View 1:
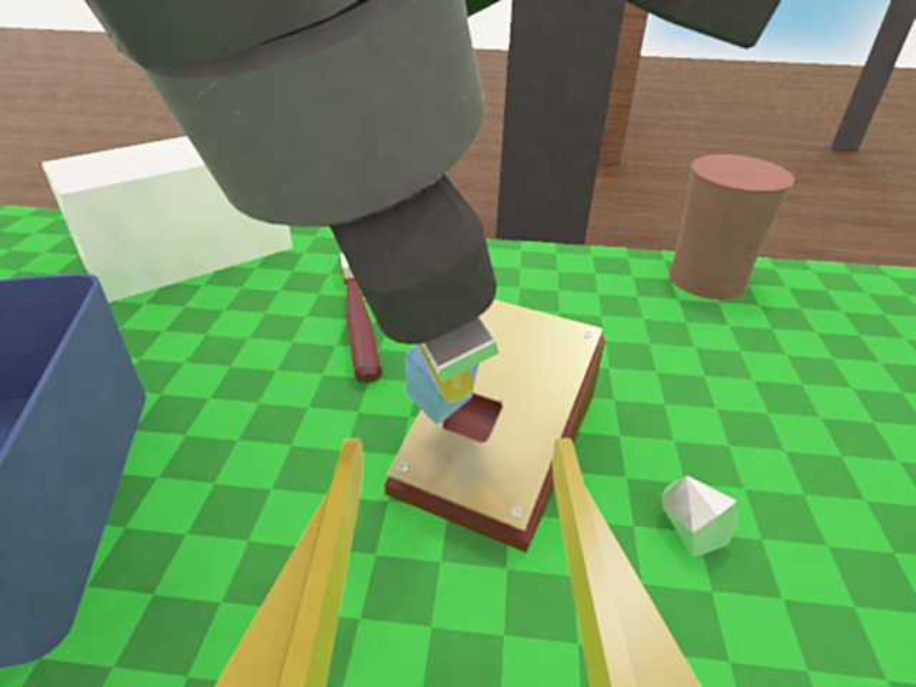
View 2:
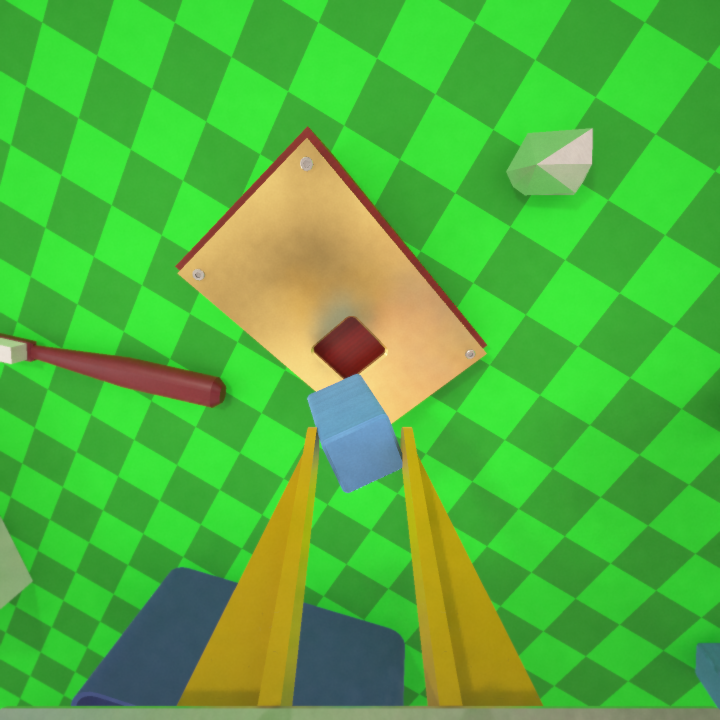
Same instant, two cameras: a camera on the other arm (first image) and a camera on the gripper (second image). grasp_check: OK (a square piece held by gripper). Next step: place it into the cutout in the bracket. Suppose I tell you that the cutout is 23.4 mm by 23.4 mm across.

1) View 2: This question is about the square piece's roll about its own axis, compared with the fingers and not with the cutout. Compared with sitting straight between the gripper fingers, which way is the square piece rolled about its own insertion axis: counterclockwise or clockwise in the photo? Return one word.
counterclockwise
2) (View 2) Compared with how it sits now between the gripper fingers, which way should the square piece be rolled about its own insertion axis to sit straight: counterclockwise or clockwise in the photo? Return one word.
clockwise
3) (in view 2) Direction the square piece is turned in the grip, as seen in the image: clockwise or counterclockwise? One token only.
counterclockwise
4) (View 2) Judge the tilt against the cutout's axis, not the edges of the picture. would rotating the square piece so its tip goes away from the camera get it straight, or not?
no
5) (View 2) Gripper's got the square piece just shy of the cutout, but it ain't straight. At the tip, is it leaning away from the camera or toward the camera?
Away
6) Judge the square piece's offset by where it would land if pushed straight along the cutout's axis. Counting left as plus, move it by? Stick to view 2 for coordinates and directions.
-5.2 mm
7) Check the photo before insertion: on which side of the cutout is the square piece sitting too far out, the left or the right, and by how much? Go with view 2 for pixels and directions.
The left, 5.2 mm
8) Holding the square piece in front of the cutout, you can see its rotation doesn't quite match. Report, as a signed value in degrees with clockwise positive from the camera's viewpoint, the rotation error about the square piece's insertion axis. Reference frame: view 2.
+23 degrees
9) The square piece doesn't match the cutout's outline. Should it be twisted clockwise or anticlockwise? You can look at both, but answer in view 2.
anticlockwise
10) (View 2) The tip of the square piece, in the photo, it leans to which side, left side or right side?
left
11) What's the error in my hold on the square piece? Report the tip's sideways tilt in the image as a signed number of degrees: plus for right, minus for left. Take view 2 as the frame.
-10°
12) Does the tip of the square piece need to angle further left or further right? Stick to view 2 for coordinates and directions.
Further right
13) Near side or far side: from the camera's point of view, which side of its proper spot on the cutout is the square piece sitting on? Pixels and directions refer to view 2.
Far side
